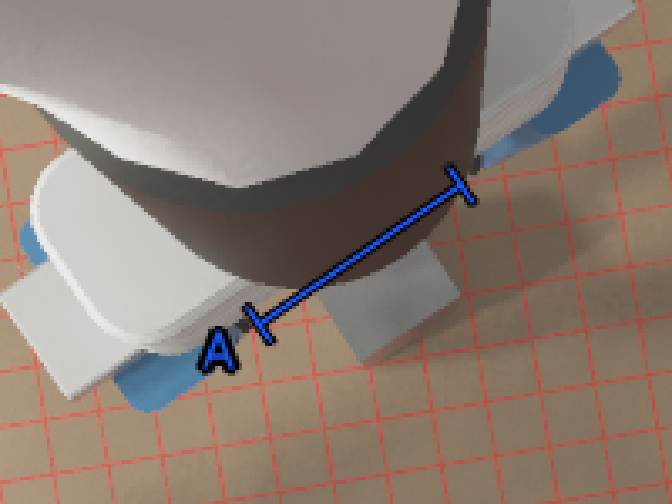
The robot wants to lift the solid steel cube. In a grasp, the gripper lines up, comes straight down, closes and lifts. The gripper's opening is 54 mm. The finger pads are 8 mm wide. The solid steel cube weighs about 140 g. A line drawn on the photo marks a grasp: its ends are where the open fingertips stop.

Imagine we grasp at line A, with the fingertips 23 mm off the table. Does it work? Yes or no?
Yes
